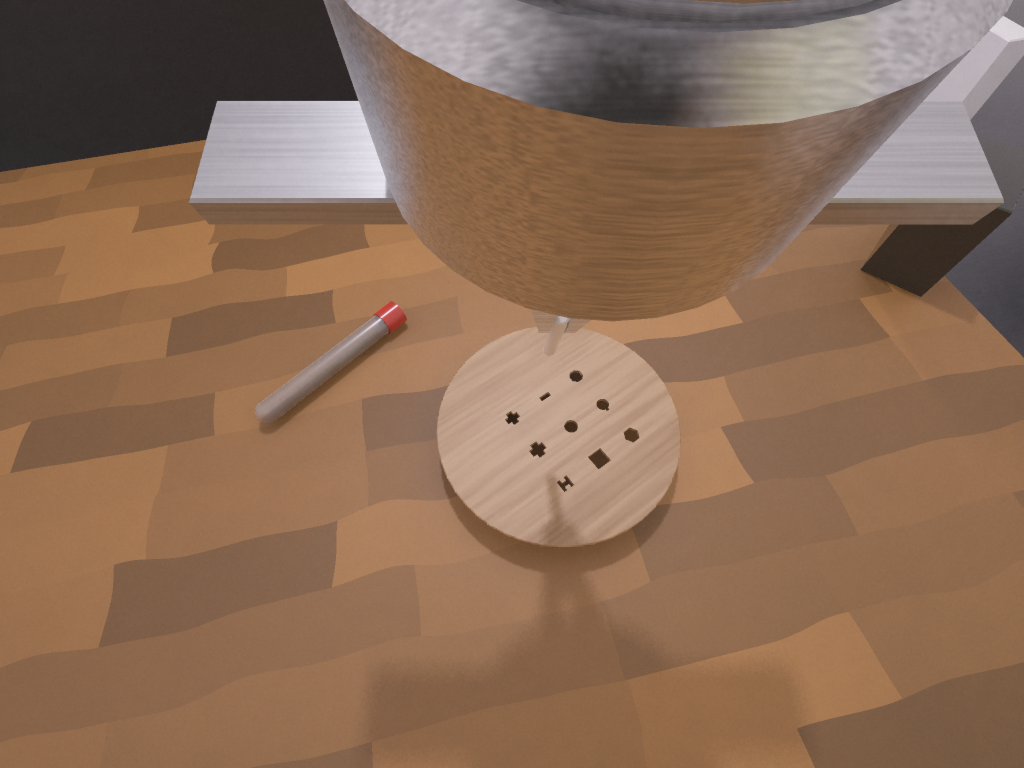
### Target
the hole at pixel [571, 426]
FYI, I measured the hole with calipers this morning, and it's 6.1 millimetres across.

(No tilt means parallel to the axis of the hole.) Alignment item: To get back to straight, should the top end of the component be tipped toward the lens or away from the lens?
The top end should be tipped 21° away from the lens.

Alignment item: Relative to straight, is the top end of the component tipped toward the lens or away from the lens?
The top end is tipped 21° toward the lens.
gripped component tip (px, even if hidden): (549, 349)
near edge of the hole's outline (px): (570, 432)
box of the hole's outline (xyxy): [564, 420, 578, 432]
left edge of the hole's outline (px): (564, 425)
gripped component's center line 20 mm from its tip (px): (554, 334)
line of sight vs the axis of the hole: 26 deg
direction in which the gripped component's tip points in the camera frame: [0.00, 0.15, 0.99]
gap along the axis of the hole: 56.0 mm
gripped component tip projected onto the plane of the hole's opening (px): (544, 421)
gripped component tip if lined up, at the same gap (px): (584, 354)
